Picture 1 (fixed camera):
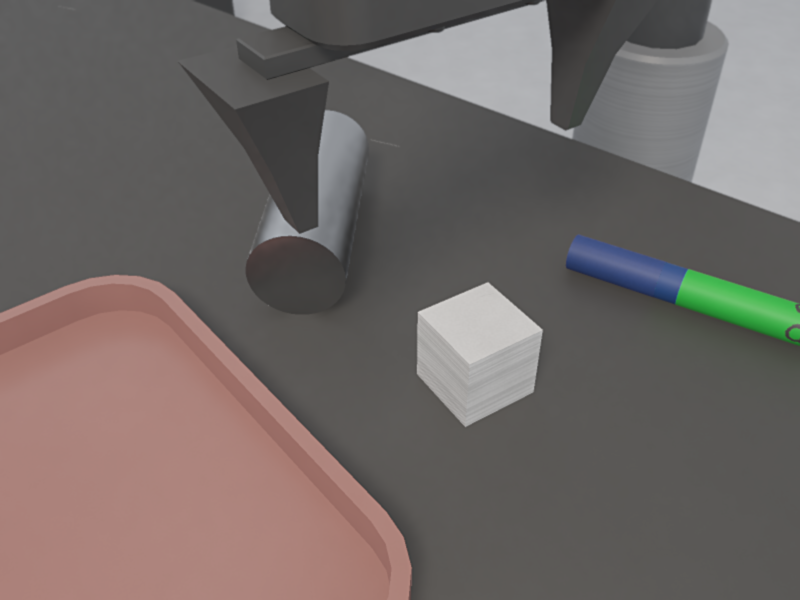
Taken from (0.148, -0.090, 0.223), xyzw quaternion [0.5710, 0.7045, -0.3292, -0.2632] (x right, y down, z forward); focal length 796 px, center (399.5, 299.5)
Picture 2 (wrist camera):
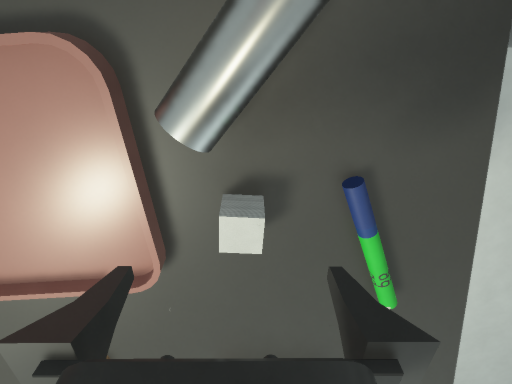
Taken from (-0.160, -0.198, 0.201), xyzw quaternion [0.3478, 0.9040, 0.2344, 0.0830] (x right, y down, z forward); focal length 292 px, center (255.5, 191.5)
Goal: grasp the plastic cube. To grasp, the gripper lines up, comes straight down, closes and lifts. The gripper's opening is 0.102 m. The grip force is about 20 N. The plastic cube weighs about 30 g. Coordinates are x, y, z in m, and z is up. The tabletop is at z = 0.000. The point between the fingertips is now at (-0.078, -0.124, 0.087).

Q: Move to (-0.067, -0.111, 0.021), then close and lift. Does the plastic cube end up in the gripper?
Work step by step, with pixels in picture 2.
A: Open fingertips: (169, 225) and (305, 225)
Their height above the table: 0.021 m
Way in: clear.
The fingers overlap it by 0.011 m from their tips.
Width at the pads: 0.031 m
Once gripped, the pads press on it head-on.
Weight: about 30 g
Center of mass: (241, 223), 0.002 m horizontally from the middle of where it's gripped
The pads can hold that.
Answer: Yes.

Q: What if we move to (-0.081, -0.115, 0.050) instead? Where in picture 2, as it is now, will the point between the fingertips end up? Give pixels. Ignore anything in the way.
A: (247, 234)
